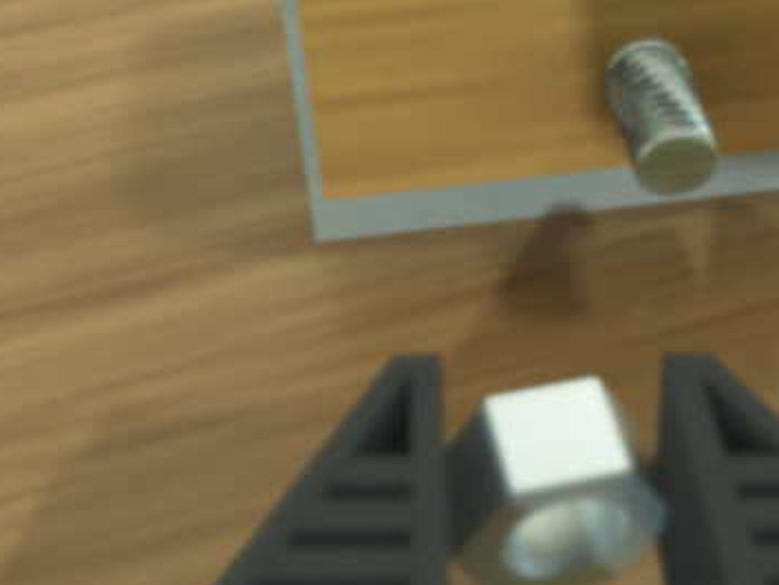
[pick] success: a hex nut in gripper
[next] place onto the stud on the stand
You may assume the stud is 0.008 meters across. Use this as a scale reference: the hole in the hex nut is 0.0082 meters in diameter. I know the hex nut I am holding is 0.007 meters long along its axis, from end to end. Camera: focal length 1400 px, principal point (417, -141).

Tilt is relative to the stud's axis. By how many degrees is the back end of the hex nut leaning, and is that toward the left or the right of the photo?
6°, toward the right.
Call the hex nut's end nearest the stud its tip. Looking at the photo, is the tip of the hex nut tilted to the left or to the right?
To the left.
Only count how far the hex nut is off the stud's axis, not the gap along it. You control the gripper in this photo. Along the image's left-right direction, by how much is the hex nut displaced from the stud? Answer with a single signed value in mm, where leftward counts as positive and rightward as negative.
+16.0 mm
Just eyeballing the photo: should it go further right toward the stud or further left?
It should go further right.
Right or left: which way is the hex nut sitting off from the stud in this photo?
left
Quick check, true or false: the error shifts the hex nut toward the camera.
True
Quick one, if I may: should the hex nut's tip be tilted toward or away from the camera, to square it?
Away
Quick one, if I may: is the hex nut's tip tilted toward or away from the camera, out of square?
Toward
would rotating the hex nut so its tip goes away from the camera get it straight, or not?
yes
